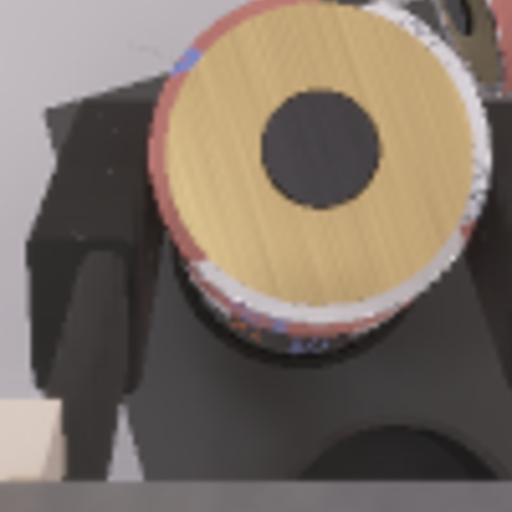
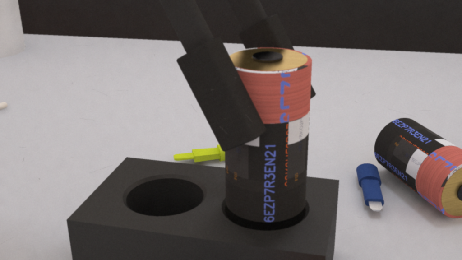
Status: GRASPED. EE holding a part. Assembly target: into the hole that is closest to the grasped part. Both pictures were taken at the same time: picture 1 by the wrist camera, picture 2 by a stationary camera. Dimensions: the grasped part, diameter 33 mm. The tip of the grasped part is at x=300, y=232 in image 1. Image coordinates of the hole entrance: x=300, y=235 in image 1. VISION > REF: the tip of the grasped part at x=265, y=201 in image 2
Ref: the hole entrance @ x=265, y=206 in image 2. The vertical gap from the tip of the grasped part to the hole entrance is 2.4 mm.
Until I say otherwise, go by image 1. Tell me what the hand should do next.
It's lined up and straight, so guide it straight in.

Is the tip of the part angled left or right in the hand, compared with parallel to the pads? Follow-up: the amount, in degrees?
0°

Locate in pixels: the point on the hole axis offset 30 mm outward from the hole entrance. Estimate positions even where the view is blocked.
x=307, y=203

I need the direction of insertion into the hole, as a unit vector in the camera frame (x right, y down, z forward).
[0.00, 0.25, 0.97]

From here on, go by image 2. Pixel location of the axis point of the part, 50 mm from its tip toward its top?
x=266, y=86

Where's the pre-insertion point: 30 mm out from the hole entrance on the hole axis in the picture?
x=266, y=140

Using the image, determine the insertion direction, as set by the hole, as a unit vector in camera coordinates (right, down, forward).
[0.01, 0.92, 0.40]

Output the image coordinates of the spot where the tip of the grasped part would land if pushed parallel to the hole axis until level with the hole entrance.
x=265, y=206

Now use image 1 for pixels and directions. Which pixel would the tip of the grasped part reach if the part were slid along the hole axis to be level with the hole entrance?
x=300, y=234

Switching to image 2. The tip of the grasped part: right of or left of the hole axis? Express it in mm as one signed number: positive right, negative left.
0

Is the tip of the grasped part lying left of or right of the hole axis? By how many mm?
0 mm

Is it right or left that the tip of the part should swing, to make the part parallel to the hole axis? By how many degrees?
0°
